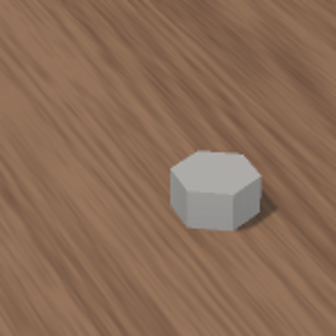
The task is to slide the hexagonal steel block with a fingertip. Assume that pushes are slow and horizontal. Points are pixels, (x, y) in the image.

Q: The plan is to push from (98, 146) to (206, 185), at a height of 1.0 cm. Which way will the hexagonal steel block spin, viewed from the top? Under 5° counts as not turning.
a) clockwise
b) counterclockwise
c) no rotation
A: c

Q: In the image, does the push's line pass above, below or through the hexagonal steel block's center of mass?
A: Through it

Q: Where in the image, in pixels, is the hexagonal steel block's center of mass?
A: (215, 190)

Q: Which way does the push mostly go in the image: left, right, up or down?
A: right
